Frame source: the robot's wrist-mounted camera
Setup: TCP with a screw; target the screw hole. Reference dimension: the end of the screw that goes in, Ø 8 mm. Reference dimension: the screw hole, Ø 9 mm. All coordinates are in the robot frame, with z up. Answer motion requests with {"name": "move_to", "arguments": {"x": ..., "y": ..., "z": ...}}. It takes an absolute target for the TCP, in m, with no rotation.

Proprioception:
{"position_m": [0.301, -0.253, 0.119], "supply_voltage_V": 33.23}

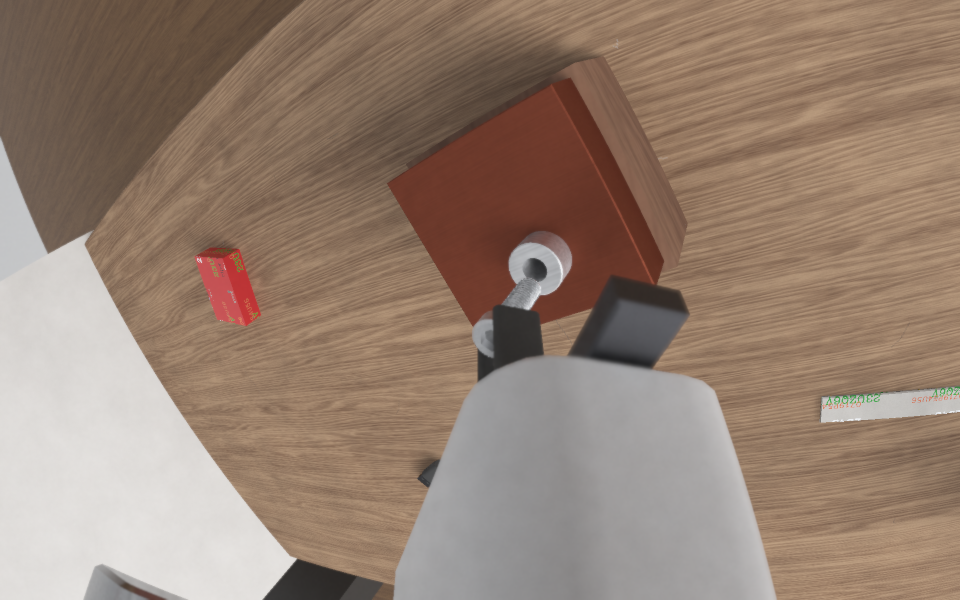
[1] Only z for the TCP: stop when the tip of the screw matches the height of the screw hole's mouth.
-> {"name": "move_to", "arguments": {"x": 0.301, "y": -0.253, "z": 0.108}}
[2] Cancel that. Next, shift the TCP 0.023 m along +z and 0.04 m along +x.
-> {"name": "move_to", "arguments": {"x": 0.341, "y": -0.253, "z": 0.142}}
